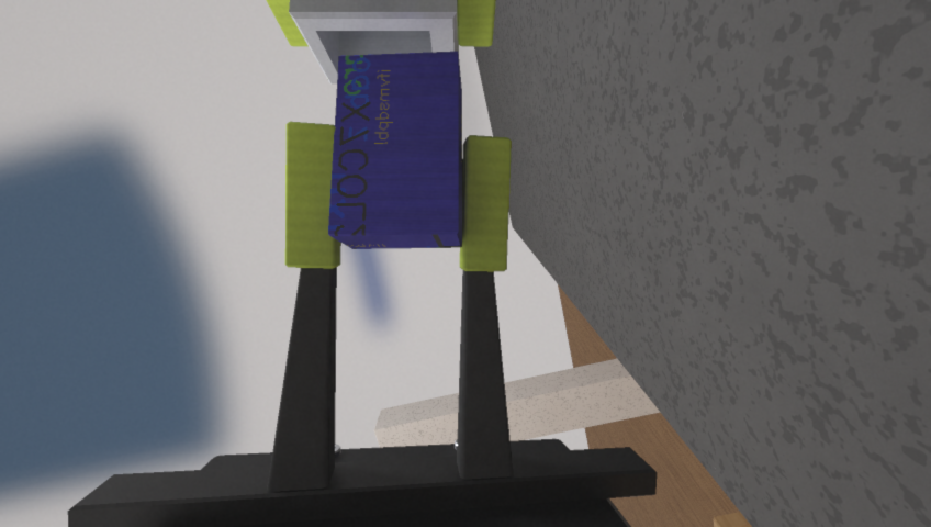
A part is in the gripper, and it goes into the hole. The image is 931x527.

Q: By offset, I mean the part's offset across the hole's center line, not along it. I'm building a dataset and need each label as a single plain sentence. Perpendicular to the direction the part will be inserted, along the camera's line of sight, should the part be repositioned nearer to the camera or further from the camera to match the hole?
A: It should be repositioned further from the camera.
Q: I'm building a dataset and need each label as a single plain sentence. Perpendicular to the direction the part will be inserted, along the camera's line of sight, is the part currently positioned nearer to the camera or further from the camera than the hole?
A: It is positioned nearer to the camera.
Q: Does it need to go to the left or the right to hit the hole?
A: left
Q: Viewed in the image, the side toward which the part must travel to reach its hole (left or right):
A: Left
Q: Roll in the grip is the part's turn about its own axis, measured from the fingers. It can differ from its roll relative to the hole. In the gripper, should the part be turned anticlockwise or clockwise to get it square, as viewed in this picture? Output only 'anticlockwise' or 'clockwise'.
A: clockwise
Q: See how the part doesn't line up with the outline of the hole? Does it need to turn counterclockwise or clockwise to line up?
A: clockwise
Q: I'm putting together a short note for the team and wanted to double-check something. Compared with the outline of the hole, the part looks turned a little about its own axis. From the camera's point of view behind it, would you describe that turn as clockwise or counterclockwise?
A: Counterclockwise
